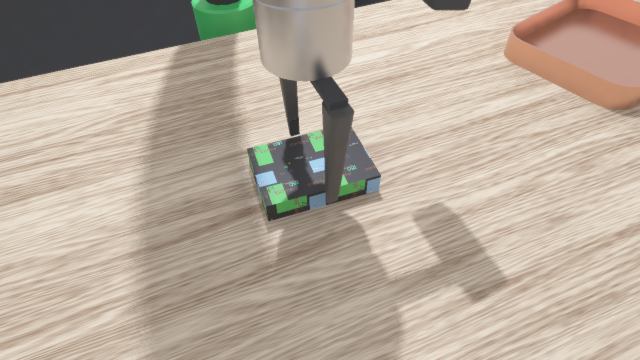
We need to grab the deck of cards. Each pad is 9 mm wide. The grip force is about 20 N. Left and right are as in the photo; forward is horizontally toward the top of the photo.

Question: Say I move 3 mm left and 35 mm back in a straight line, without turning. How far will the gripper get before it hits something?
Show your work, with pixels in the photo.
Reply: Path of the gripper's tip: (311, 165) to (306, 196)
Height above the table: 15 mm to 15 mm
After 7 mm, a finger hits the deck of cards at (289, 138).
Answer: About 7 mm
